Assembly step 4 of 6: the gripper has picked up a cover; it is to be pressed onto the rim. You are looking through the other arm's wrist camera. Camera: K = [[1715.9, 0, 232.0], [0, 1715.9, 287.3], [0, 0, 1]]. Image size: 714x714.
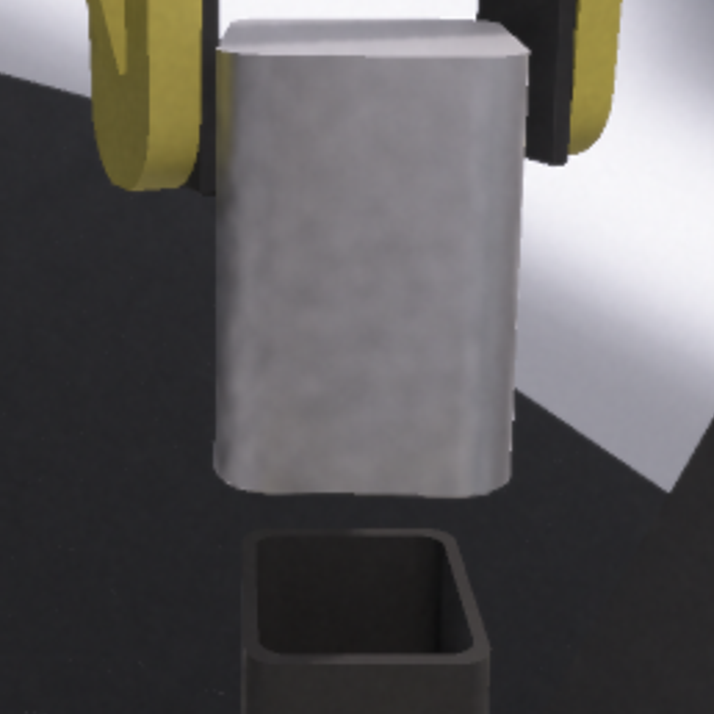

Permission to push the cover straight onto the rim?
No. Turn the cover 3 deg counterclockwise, as seen from its rear end. Move the cover 6.5 mm closer to the camera. Then push it straight on.

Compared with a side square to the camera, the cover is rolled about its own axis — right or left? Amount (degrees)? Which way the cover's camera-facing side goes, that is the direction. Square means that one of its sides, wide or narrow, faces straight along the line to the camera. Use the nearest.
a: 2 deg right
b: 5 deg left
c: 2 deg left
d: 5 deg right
a

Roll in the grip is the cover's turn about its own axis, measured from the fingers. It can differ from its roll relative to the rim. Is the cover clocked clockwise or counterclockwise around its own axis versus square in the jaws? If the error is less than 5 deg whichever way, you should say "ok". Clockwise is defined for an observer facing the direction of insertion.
Clockwise

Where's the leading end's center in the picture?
(359, 432)

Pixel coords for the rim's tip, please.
(357, 590)

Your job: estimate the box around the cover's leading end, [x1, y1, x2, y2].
[211, 376, 516, 501]

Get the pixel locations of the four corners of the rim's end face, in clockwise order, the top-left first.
(242, 528), (451, 528), (496, 664), (244, 664)

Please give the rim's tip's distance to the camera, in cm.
12.7 cm

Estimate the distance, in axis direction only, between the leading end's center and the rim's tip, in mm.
9.9

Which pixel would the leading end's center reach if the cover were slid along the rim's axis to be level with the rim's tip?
(356, 554)
